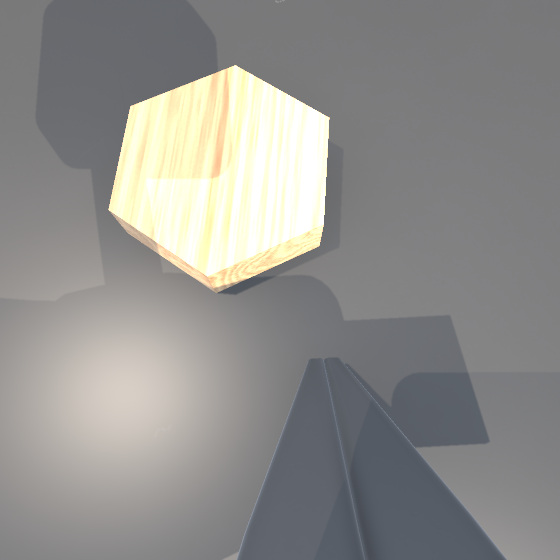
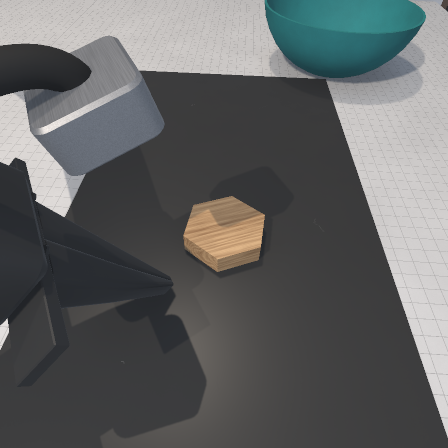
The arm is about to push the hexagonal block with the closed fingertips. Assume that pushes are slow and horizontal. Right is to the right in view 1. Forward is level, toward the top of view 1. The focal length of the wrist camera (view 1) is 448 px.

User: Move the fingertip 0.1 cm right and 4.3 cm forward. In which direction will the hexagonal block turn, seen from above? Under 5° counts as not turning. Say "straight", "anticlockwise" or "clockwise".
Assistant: anticlockwise
